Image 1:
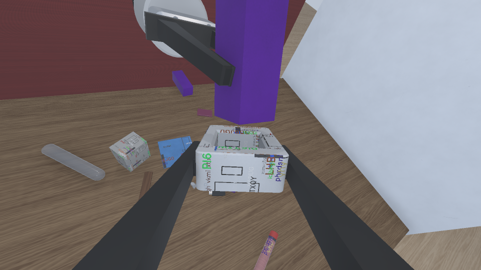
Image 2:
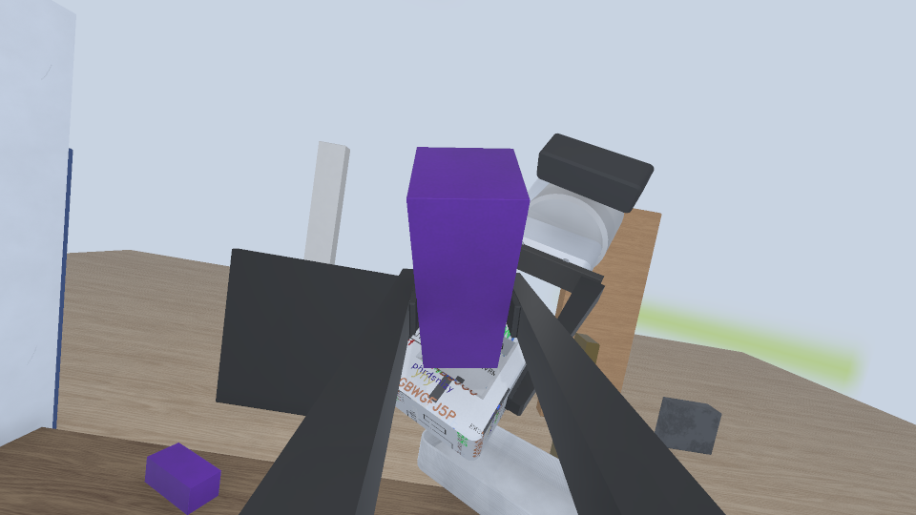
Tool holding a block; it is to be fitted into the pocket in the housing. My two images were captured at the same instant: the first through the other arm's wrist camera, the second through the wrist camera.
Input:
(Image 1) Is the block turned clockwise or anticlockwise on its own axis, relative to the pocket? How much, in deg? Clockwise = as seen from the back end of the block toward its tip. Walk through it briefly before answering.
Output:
Across its tip, its midline runs from (225, 119) to (259, 116)
Matched to the pocket, that would run from (222, 117) to (264, 119)
So it's rolled about 34° anticlockwise
=> 34° anticlockwise
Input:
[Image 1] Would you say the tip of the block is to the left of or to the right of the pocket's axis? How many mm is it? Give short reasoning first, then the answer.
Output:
Tip at (243, 118), pocket at (239, 137)
Gap along the axis ≈ 13.8 mm
Pushed straight in, it lands at (242, 135)
Its miss has a component of 2.7 px to the right
Scale that way ≈ 1.31 px/mm
Offset = 2.7 / 1.31 = 2.1 mm
=> 2.1 mm right
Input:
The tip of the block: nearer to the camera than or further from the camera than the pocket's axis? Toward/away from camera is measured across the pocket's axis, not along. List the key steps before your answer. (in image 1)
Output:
Image 1: tip at (243, 118), pocket at (239, 137)
Image 2: tip at (460, 337), pocket at (469, 347)
Let g be the gap along the axis, d the offset away from image 1's camera, and s the offset to the right in image 1
s ≈ 2.0 mm
In image 1 it looks 15.0 mm out along the axis: 0.95 g + 0.31 d = 15.0
In image 2 it looks 4.4 mm out along the axis: 0.55 g - 0.7 d + 0.45 s = 4.4
Solving: g = 13.9 mm, d = 5.9 mm
=> further
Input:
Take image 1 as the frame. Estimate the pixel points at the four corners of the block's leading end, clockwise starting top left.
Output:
(214, 115), (246, 113), (274, 120), (239, 124)
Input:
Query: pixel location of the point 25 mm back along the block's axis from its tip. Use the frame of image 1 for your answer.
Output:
(245, 83)
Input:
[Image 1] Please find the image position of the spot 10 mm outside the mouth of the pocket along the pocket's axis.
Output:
(240, 124)
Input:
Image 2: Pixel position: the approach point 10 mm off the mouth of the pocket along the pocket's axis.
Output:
(470, 336)
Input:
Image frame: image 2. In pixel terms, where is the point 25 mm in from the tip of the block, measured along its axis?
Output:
(461, 302)
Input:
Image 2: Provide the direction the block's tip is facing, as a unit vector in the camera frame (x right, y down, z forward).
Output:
[-0.02, 0.74, 0.68]
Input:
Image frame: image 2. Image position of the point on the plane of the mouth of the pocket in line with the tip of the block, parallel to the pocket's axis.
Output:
(459, 353)
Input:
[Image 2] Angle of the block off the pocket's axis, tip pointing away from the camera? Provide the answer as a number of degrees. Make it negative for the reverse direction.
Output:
0
